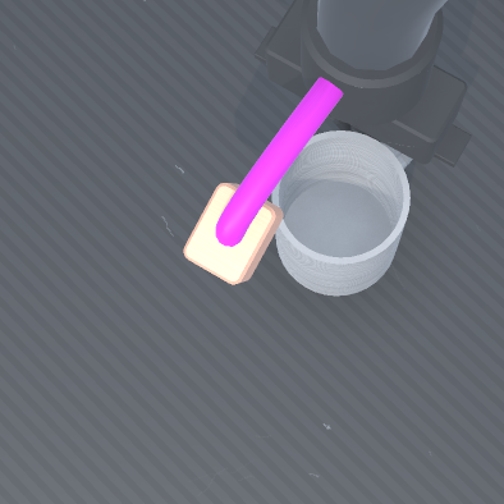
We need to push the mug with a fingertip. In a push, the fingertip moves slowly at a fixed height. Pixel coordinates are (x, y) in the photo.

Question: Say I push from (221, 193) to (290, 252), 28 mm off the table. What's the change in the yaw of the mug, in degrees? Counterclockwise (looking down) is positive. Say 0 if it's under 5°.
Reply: 34
